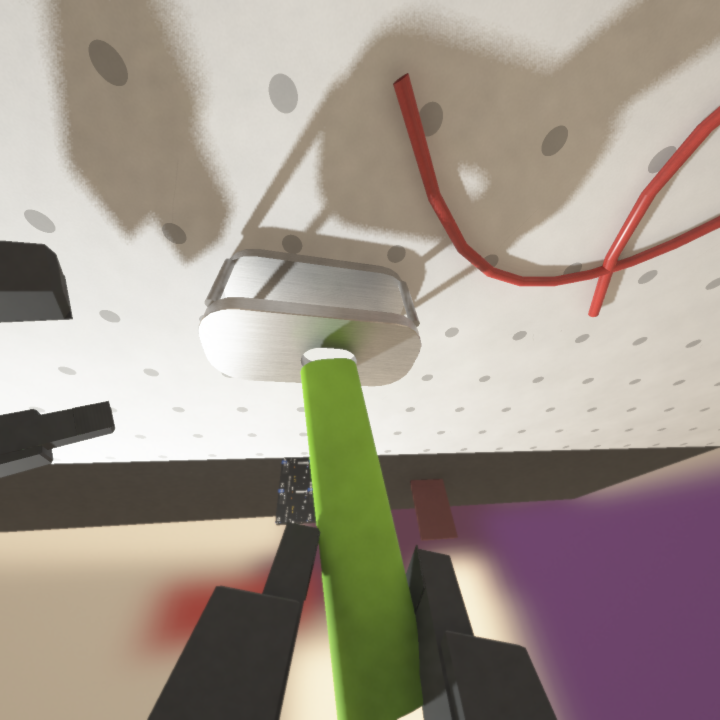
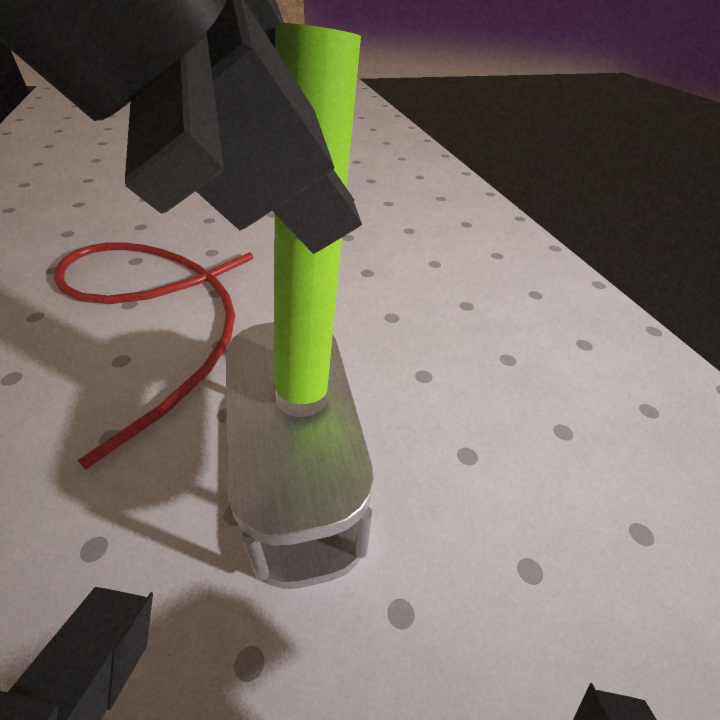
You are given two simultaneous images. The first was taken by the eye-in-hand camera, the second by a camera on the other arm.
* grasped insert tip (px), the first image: [329, 369]
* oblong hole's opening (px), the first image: [329, 362]
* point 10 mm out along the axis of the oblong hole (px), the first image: [329, 377]
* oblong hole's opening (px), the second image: [300, 389]
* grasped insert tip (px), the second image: [300, 381]
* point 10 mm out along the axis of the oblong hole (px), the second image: [299, 372]
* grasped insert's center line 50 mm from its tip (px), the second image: [306, 261]
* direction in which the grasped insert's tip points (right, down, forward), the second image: [-0.12, 0.82, 0.56]
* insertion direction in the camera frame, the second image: [-0.04, 0.71, 0.70]
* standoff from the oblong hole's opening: 4.9 mm
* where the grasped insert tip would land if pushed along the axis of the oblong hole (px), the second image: [300, 389]
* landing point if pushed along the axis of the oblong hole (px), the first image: [328, 362]

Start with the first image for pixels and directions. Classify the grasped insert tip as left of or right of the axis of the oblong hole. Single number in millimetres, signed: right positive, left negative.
0.0

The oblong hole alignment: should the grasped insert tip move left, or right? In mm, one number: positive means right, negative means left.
0.0

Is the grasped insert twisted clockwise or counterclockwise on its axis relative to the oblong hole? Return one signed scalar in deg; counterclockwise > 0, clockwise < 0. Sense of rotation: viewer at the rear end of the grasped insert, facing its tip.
1

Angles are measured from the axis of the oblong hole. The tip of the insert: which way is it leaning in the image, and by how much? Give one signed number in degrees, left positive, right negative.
8°

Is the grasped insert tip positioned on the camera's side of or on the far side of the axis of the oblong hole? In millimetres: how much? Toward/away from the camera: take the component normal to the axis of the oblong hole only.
0.0 mm

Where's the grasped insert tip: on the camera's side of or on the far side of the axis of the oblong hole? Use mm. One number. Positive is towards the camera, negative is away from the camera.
0.0

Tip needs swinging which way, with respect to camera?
Away from the camera.

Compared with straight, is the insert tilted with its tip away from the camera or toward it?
It's tilted with its tip toward the camera.

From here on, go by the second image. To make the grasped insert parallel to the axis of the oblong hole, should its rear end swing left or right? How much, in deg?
left, 6°

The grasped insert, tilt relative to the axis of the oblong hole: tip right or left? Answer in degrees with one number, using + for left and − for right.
6
